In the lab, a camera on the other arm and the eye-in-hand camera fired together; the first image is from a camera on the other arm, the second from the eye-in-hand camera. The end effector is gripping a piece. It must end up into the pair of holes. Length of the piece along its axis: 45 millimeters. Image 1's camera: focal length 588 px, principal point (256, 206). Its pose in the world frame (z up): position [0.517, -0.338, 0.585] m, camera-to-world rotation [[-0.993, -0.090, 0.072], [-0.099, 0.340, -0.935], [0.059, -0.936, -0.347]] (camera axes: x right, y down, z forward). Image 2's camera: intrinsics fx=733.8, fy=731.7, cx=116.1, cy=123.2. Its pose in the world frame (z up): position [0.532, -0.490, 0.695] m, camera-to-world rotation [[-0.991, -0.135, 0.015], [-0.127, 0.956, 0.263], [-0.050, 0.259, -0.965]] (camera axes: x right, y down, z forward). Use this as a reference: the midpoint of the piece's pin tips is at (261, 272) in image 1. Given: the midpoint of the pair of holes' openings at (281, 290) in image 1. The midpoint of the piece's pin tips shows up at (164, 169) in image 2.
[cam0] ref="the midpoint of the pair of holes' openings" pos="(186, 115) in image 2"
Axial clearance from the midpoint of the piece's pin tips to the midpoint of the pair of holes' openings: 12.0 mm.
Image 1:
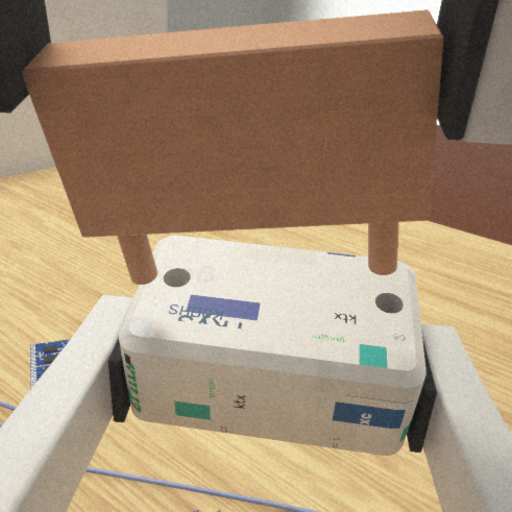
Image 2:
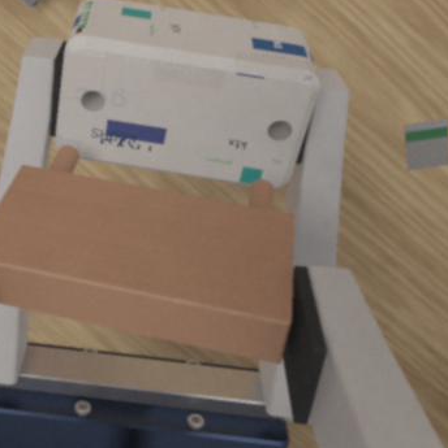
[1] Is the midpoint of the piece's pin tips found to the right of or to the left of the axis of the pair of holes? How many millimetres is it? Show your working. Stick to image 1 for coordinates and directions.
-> Leading end at (261, 272), pair of holes at (281, 290)
Gap along the axis ≈ 12.0 mm
Pushed straight in, it lands at (259, 316)
Its miss has a component of 20.5 px to the left
Scale that way ≈ 4.88 px/mm
Offset = 20.5 / 4.88 = 4.2 mm
Final answer: left, 4.2 mm
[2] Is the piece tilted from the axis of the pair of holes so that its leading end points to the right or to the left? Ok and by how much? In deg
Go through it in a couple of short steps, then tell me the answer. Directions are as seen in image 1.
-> Leading end at (261, 272)
30 mm back along its center line: (240, 133)
If it were straight, that would be at (267, 134)
The difference has a component of 26.7 px to the left
At about 6.36 px/mm, that's 26.7 / 6.36 = 4.2 mm
Its rear end leans asin(4.2 / 30) = 8° that way, so its leading end points to the right
Final answer: right, 8°
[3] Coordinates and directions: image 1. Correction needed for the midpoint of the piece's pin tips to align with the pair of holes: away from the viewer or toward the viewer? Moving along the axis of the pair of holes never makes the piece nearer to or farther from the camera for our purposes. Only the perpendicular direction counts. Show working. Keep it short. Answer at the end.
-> Image 1: leading end at (261, 272), pair of holes at (281, 290)
Image 2: leading end at (164, 169), pair of holes at (186, 115)
Let g be the gap along the axis, d the offset away from image 1's camera, and s the offset to the right in image 1
s ≈ -4.2 mm
In image 1 it looks 2.9 mm out along the axis: 0.7 g + 0.71 d + 0.02 s = 2.9
In image 2 it looks 12.4 mm out along the axis: 0.52 g - 0.85 d + 0.09 s = 12.4
Solving: g = 12.0 mm, d = -7.7 mm
Final answer: away
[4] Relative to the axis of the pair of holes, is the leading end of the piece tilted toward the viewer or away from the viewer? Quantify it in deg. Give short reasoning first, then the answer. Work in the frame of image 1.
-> Leading end at (261, 272)
30 mm back along its center line: (240, 133)
If it were straight, that would be at (267, 134)
The difference has a component of 1.3 px away from the viewer
At about 3.27 px/mm, that's 1.3 / 3.27 = 0.4 mm
Its rear end leans asin(0.4 / 30) = 1° that way, so its leading end points toward the viewer
Final answer: toward, 1°
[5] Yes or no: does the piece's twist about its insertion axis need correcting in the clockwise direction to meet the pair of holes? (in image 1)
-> Yes
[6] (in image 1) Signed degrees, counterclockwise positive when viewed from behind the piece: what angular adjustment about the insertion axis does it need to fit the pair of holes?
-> -4
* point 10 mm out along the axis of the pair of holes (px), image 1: (283, 254)
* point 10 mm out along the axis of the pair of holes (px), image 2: (186, 139)
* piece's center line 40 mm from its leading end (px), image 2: (127, 290)
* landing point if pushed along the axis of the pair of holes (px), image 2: (165, 141)
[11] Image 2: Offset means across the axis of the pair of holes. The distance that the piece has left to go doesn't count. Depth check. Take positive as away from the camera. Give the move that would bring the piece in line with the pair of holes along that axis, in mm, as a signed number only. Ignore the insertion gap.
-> -7.4
